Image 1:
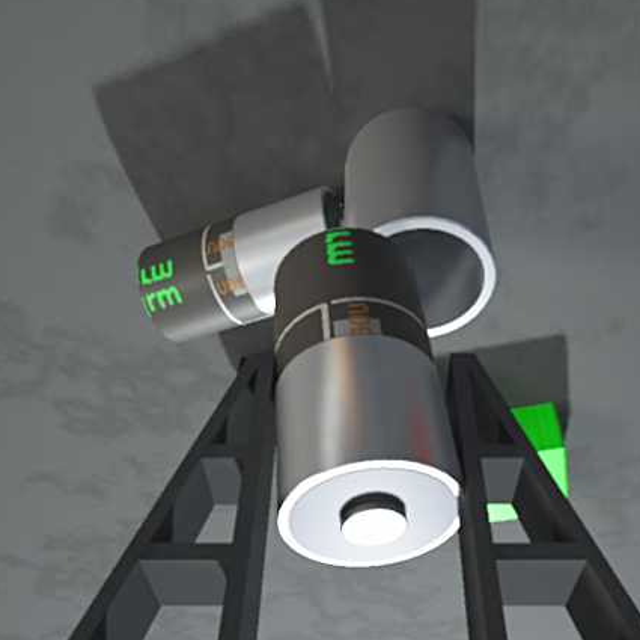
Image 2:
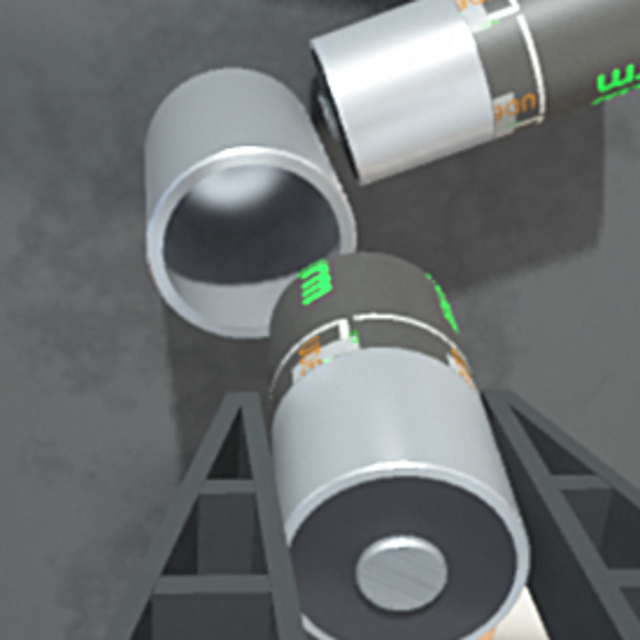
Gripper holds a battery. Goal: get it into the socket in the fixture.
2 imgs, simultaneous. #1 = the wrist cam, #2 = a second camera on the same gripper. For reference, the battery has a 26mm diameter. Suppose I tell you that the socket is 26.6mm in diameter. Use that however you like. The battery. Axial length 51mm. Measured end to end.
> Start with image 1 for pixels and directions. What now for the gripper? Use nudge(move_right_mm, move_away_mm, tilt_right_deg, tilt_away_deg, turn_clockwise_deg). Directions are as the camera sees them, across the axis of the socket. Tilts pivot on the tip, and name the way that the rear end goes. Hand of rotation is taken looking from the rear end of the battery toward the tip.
nudge(14.4, 9.1, -5, 0, 0)
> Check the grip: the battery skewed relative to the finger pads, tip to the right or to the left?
left
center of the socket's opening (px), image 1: [419, 283]
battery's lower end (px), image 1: [344, 286]
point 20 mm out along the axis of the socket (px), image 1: [425, 352]
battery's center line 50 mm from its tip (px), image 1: [373, 519]
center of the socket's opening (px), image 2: [251, 248]
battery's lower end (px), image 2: [359, 332]
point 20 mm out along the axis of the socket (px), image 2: [265, 310]
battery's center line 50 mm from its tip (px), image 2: [400, 569]
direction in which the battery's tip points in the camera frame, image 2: [0.07, -0.45, 0.89]
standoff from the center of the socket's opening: 11.1 mm
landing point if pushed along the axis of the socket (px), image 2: [346, 298]
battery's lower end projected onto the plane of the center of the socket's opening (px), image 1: [345, 249]
